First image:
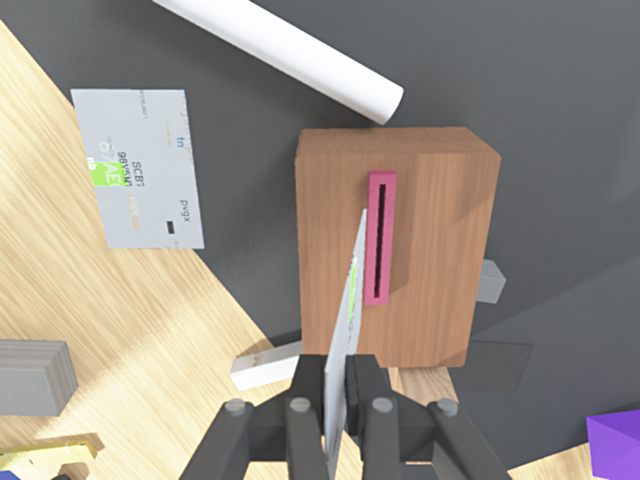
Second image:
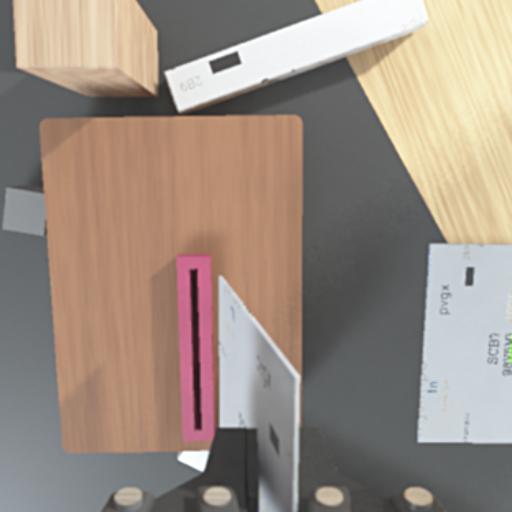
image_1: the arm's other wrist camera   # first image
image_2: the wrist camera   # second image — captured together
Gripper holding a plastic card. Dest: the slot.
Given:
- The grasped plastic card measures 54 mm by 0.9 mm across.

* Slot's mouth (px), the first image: (379,244)
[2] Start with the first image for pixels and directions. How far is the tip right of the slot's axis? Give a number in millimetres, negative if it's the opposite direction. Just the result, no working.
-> -9.3
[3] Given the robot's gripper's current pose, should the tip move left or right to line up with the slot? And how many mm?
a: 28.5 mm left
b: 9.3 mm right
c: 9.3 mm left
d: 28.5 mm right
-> b
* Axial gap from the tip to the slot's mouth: 18.3 mm
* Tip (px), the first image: (362,270)
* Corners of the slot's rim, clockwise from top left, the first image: (379,184), (386,184), (379,297), (373,297)
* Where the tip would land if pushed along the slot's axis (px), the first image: (358,248)
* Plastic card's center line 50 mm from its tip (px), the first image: (346,354)
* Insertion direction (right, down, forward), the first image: [0.00, -0.46, 0.89]
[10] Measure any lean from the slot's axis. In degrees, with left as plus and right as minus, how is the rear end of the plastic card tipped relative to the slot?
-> +10°
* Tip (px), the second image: (220,363)
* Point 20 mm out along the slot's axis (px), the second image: (190,372)
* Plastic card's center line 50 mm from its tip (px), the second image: (252,436)
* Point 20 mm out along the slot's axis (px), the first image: (385,268)
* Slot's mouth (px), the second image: (195,351)
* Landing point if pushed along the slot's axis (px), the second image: (223,345)
